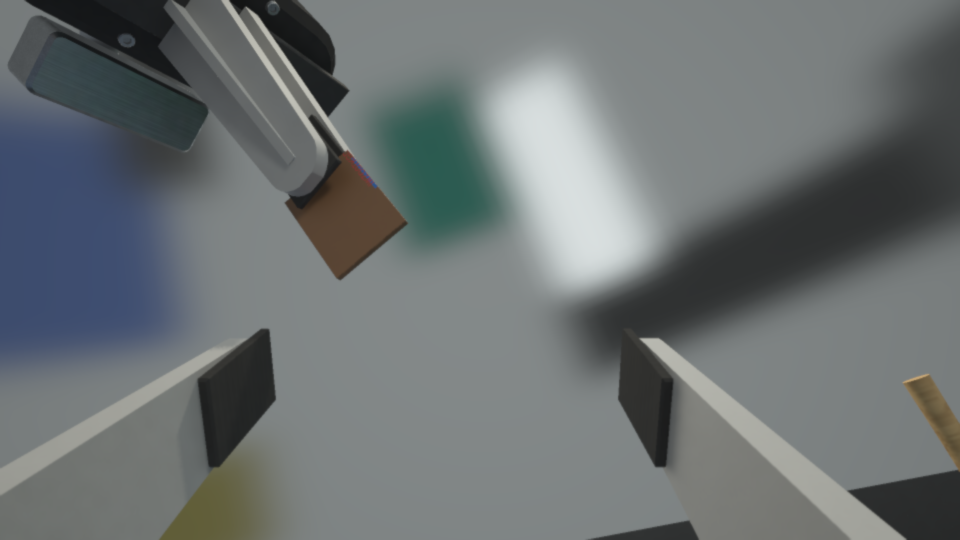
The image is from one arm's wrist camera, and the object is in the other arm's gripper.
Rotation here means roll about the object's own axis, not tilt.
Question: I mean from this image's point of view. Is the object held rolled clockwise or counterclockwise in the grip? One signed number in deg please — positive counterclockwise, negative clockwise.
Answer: -13.7
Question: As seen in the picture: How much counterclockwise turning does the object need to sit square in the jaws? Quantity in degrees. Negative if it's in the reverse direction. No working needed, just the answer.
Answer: +13.7
